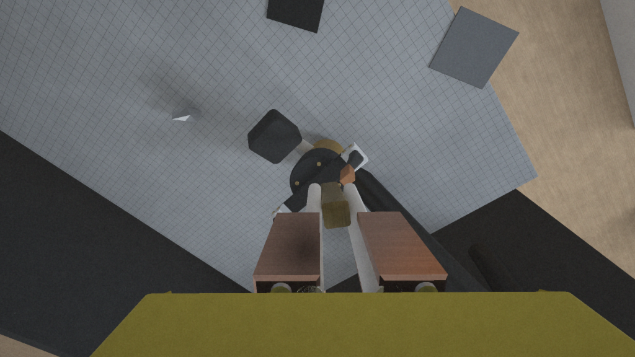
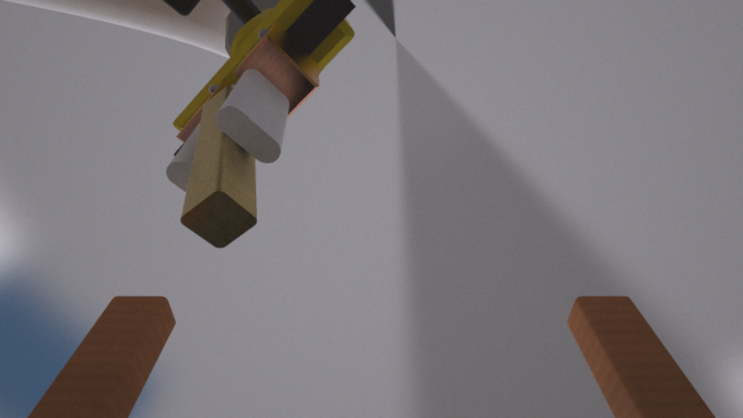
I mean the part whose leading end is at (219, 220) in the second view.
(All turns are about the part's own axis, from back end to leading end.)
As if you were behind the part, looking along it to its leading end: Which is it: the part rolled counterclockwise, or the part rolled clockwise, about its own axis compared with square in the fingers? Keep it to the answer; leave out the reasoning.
counterclockwise
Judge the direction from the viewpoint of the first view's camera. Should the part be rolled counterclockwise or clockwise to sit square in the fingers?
clockwise
